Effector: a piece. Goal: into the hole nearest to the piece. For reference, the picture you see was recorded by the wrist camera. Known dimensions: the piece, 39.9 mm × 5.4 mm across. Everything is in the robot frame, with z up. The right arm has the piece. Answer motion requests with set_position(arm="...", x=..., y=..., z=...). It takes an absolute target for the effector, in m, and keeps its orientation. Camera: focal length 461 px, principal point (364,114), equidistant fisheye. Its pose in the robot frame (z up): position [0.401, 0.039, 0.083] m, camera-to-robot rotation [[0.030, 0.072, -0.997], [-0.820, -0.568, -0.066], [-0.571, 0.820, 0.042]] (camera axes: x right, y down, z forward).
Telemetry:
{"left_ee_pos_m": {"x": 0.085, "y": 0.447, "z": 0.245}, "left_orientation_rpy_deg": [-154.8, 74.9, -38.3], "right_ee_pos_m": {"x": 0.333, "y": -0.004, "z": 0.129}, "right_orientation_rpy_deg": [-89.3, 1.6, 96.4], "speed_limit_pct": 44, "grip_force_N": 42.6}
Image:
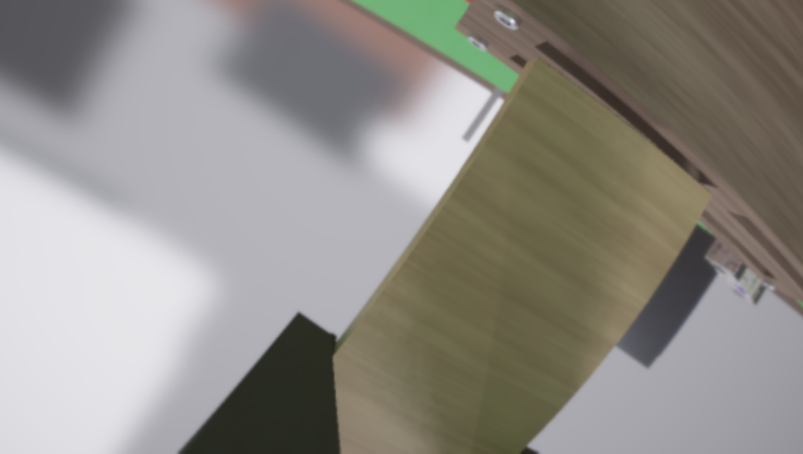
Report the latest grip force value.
42.6 N

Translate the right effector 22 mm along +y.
set_position(arm="right", x=0.333, y=0.018, z=0.129)

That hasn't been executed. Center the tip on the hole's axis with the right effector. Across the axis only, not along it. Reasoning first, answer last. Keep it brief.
Now at {"x": 0.333, "y": -0.004, "z": 0.129}
Move by {"x": -0.001, "y": -0.001, "z": 0.000}
x: 0.333 - 0.001 = 0.332
y: -0.004 - 0.001 = -0.005
z: 0.129 + 0.000 = 0.129
Answer: set_position(arm="right", x=0.332, y=-0.005, z=0.129)
